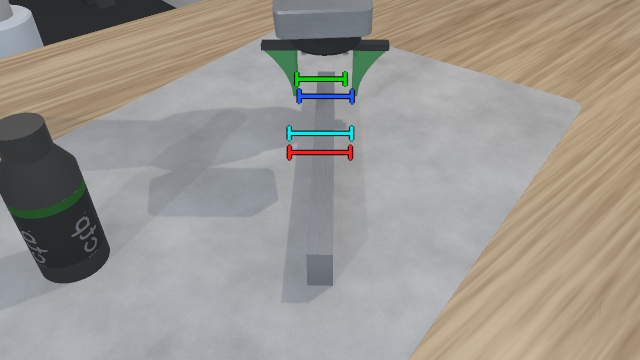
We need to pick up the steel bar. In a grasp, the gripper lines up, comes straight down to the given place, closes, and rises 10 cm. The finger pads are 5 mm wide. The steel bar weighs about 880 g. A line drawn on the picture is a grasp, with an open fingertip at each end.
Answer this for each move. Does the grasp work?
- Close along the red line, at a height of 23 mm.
Yes.
